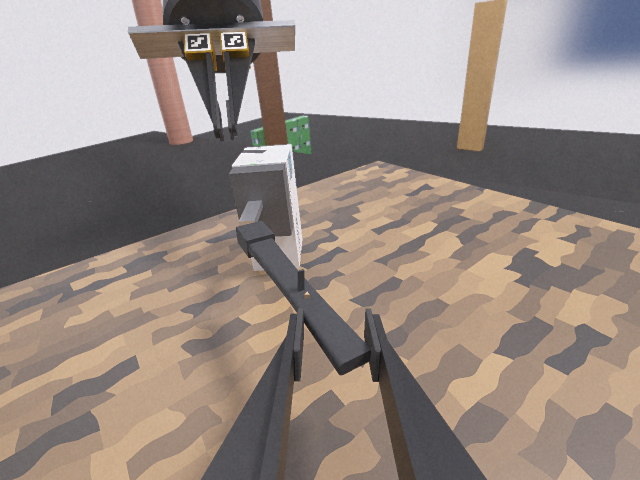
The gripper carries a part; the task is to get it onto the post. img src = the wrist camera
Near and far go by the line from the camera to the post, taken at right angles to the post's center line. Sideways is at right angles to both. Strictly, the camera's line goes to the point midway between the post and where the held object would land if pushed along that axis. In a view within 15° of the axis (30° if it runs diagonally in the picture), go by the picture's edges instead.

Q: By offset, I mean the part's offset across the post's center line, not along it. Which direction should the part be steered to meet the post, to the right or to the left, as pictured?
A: It should be steered to the left.
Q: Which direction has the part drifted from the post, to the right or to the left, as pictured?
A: It has drifted to the right.
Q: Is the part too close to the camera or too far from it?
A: Too close
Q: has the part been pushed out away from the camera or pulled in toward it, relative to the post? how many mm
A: pulled in toward the camera, 7.1 mm
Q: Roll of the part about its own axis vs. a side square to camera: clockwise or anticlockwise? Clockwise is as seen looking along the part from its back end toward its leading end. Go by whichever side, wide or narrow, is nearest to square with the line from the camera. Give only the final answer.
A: clockwise
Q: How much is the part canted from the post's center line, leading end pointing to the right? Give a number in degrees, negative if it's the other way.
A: -28
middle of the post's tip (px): (247, 224)
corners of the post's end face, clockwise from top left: (238, 221), (254, 220), (255, 227), (239, 228)
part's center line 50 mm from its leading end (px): (297, 290)
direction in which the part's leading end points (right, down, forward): [-0.50, -0.45, 0.74]
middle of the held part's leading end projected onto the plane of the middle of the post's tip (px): (256, 215)
